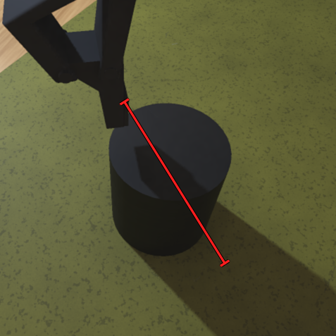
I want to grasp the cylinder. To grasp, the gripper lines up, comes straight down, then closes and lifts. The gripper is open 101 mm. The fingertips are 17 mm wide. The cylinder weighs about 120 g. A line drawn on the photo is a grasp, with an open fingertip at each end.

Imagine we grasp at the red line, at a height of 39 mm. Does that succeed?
Yes.
